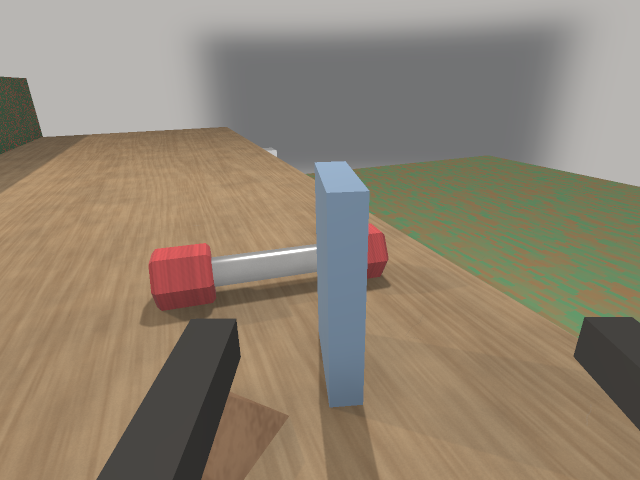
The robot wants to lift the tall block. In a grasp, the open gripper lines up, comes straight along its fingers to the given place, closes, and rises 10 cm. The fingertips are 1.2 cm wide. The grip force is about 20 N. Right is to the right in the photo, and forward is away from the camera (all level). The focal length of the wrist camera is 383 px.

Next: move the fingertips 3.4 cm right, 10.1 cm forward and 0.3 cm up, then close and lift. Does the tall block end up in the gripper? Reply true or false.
false

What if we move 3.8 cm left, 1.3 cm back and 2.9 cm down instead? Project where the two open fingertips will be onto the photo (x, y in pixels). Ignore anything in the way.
(93, 460) and (427, 462)

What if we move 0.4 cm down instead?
(241, 346) and (570, 345)

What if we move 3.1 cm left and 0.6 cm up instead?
(115, 316) and (453, 314)

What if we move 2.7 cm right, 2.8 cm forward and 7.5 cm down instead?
(339, 448) and (555, 449)

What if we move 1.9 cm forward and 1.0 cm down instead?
(254, 323) and (529, 322)

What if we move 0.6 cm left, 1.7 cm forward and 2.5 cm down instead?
(238, 368) and (503, 368)
